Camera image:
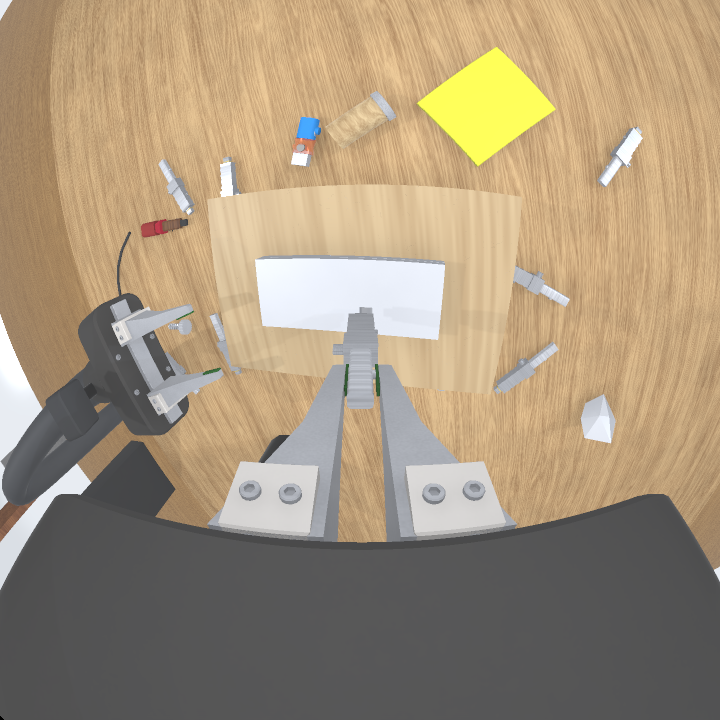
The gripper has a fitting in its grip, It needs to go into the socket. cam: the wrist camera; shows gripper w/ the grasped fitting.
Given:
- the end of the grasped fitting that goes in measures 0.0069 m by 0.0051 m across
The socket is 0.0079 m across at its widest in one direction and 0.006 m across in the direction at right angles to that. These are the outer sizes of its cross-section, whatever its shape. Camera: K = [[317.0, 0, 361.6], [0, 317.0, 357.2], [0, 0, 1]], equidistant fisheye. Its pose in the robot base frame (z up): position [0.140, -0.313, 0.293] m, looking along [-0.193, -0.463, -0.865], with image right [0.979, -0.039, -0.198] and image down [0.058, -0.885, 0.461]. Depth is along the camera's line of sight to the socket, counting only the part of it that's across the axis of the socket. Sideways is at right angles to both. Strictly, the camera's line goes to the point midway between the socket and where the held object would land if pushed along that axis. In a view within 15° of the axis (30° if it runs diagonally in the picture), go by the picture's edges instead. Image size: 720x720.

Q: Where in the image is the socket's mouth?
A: (365, 312)

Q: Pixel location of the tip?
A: (361, 317)

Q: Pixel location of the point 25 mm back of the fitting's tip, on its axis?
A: (360, 334)

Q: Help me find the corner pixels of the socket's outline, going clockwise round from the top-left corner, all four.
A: (359, 307), (371, 308), (371, 317), (359, 316)

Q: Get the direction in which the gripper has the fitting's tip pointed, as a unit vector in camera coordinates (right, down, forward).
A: [0.00, -0.47, 0.88]

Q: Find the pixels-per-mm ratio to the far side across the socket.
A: 1.5

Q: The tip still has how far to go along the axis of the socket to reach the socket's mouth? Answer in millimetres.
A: 13.8 mm

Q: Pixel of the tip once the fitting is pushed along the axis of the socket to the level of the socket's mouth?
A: (365, 309)

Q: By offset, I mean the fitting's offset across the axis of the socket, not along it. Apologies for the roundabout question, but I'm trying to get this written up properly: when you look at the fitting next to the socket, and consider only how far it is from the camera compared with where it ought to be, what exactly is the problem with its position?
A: It's too close to the camera

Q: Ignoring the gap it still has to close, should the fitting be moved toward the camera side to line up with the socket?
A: No

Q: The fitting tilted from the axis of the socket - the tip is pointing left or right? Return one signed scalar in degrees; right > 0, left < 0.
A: -10

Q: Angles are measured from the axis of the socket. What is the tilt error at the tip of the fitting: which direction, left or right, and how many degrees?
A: Left, 10°

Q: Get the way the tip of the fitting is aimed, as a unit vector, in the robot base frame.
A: [-0.20, 0.01, -0.98]

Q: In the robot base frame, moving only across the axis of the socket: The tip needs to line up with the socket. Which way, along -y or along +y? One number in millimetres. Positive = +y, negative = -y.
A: -2.1

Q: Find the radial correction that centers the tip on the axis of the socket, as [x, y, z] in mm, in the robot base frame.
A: [0.0, -2.1, 0.0]

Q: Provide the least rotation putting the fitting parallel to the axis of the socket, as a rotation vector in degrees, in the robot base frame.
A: [0, -11, 0]
